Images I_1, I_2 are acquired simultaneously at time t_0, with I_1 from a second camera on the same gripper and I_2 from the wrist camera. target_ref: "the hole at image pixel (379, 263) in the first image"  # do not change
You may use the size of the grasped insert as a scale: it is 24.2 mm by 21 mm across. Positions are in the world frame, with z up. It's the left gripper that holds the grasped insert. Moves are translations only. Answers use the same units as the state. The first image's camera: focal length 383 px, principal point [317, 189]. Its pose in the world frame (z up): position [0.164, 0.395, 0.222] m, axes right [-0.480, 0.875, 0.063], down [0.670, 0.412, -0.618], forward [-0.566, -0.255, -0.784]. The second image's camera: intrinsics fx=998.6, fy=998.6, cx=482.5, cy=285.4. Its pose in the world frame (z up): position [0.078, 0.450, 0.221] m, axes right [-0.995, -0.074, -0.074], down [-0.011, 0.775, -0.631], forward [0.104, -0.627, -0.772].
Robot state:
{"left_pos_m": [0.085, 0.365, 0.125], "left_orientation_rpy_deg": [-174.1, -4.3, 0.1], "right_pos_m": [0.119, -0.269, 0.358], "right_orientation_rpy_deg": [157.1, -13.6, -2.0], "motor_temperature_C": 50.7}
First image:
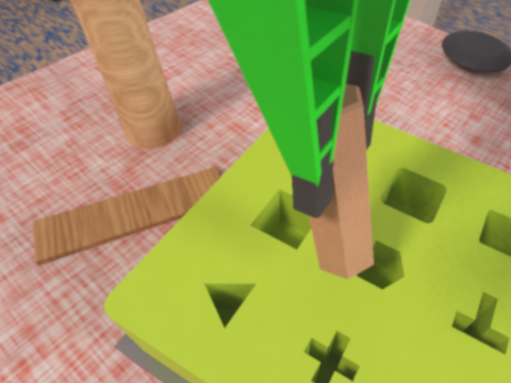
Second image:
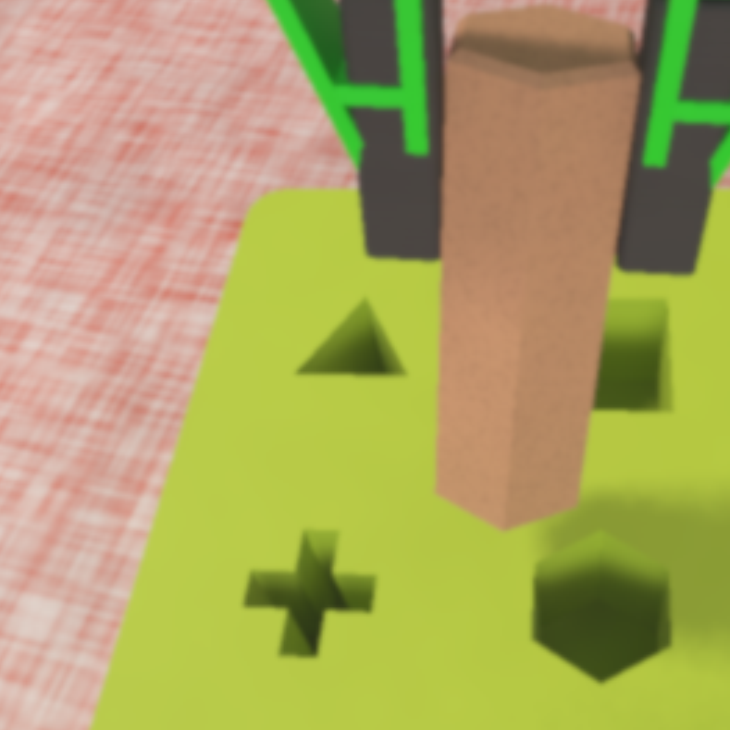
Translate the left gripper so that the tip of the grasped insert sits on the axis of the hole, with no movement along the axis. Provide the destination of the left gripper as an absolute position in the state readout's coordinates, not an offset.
[0.071, 0.377, 0.125]
